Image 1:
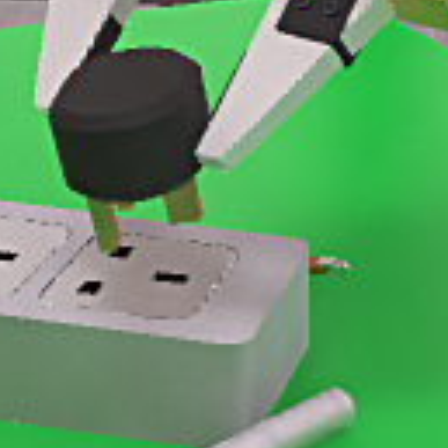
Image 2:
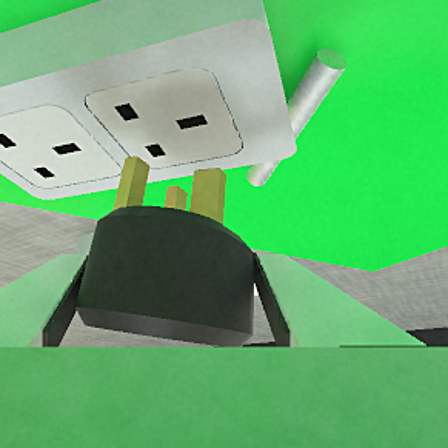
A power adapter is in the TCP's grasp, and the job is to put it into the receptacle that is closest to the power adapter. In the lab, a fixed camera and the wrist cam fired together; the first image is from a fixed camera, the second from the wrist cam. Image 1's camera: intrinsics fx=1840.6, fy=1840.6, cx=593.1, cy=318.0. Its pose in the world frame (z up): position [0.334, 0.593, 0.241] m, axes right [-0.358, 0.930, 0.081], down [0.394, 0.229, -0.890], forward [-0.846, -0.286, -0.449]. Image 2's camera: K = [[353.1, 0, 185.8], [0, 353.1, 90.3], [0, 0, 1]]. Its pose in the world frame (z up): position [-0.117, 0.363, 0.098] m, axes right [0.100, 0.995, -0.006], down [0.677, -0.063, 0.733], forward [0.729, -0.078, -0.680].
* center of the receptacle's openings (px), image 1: (142, 274)
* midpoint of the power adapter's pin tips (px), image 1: (157, 222)
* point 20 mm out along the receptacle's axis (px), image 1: (140, 202)
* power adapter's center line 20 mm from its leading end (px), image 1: (139, 150)
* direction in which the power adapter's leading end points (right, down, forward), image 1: [0.09, 0.85, 0.51]
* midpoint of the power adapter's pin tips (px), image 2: (186, 173)
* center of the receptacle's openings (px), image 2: (169, 126)
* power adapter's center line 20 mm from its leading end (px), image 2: (177, 247)
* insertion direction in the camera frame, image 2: [0.01, -0.73, 0.68]
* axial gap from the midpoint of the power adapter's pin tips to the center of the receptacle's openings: 16 mm
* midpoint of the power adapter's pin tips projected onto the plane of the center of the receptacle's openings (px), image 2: (187, 127)
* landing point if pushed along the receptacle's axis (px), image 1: (158, 280)
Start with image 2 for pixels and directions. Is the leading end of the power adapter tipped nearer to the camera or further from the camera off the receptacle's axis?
nearer
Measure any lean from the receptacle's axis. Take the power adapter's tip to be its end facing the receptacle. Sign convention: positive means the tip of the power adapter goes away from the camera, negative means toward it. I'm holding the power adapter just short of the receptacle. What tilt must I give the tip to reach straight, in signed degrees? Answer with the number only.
8
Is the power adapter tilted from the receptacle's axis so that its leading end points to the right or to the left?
right
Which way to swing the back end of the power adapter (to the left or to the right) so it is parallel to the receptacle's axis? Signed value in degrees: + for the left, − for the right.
-7
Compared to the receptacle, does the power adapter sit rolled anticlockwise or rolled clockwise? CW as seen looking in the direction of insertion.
anticlockwise
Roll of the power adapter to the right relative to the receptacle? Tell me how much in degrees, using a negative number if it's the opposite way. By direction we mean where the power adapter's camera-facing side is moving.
-9
